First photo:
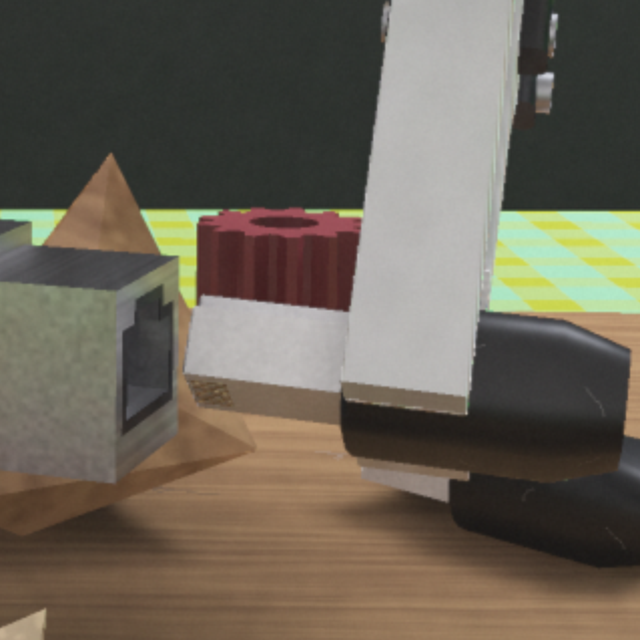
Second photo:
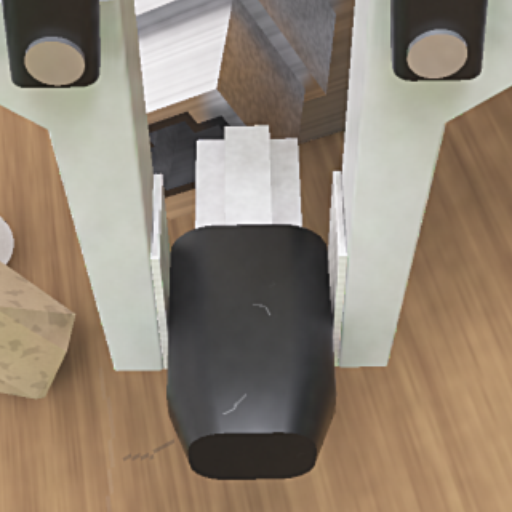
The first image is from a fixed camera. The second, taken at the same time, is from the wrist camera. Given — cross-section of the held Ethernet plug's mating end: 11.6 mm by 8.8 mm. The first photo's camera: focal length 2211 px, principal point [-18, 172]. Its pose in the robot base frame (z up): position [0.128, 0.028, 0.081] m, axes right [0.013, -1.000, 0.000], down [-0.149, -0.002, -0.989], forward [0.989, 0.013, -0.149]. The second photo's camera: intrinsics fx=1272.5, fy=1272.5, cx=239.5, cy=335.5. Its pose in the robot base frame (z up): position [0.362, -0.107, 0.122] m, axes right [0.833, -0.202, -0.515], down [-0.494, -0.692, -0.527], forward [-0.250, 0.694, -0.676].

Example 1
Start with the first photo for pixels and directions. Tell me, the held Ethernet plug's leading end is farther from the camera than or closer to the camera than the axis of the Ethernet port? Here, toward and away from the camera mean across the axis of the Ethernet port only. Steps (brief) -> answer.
The first photo: leading end at [194, 357], Ethernet port at [148, 366]
The second photo: leading end at [247, 157], Ethernet port at [191, 158]
Let g be the gap along the axis, d the offset away from the first photo's camera, and s the offset downward in the first photo
s ≈ -1.2 mm
In the first photo it looks 4.3 mm out along the axis: 0.95 g + 0.31 d = 4.3
In the second photo it looks 6.4 mm across the axis (right is positive): 0.9 d + 0.44 s = 6.4
Solving: g = 2.0 mm, d = 7.7 mm
So: farther
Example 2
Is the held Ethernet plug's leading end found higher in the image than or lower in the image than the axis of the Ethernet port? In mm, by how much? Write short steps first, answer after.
Leading end at [194, 357], Ethernet port at [148, 366]
Gap along the axis ≈ 2.0 mm
Pushed straight in, it lands at [174, 355]
Its miss has a component of 13.0 px up in the image
Scale that way ≈ 10.62 px/mm
Offset = 13.0 / 10.62 = 1.2 mm
So: higher, 1.2 mm
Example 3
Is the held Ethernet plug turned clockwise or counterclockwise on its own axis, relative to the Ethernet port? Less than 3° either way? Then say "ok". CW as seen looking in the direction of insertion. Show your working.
Across its leading end, its midline runs from [187, 401] to [201, 313]
Matched to the Ethernet port, that would run from [190, 401] to [197, 312]
So it's rolled about 30° clockwise
So: clockwise
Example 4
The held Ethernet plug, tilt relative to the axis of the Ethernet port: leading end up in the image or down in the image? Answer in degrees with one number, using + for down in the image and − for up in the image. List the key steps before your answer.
Leading end at [194, 357]
30 mm back along its center line: [513, 397]
If it were straight, that would be at [511, 387]
The difference has a component of 9.7 px down in the image
At about 10.98 px/mm, that's 9.7 / 10.98 = 0.9 mm
Its back end leans asin(0.9 / 30) = 2° that way, so its leading end points up in the image
So: -2
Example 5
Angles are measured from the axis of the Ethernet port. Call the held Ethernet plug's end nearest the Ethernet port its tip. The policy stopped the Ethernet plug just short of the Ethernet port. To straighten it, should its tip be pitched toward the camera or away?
Its tip should be pitched away from the camera.
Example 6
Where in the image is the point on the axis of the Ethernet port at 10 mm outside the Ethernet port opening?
[252, 376]
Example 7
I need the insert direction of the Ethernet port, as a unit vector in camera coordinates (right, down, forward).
[-0.92, -0.06, 0.38]
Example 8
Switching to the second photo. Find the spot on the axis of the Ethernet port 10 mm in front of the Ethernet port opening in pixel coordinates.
[178, 223]
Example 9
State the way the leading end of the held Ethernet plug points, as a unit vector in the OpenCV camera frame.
[-0.01, -0.83, 0.56]
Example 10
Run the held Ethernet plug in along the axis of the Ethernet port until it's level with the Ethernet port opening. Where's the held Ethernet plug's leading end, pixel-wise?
[249, 144]
